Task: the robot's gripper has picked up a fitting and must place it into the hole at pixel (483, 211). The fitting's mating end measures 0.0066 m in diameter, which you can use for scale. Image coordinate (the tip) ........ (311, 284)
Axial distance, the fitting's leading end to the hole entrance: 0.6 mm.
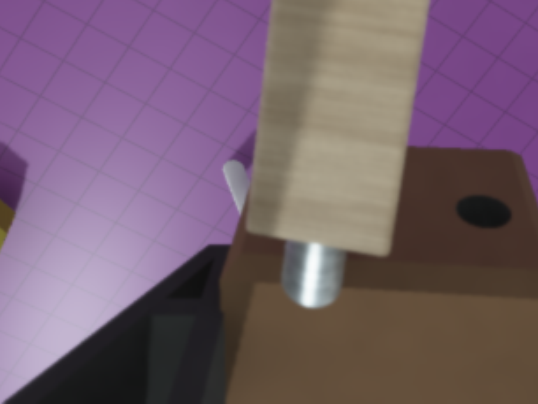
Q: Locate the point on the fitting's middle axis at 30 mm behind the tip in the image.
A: (345, 32)
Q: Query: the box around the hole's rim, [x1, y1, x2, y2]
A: [456, 195, 511, 228]
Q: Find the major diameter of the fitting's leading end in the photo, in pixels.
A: 60 px
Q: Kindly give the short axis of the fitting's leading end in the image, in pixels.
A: 44 px
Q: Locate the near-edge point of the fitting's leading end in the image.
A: (307, 307)
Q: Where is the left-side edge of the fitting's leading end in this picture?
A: (281, 279)
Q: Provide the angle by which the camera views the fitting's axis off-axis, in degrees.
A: 50°
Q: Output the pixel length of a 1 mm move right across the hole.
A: 8.0
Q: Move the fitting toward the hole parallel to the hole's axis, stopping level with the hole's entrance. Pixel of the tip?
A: (311, 289)
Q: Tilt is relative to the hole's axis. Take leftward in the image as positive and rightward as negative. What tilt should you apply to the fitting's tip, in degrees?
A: -8°
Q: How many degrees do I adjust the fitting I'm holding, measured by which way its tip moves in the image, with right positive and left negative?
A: 8°
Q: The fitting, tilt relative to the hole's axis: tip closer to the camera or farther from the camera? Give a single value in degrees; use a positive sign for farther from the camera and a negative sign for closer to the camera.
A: 1
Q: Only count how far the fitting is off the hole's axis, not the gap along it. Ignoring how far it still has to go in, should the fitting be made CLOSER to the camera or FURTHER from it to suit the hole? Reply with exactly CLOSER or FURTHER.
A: FURTHER
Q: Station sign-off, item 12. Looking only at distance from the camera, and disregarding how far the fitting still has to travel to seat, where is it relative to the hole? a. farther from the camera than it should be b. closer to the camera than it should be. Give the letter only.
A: b
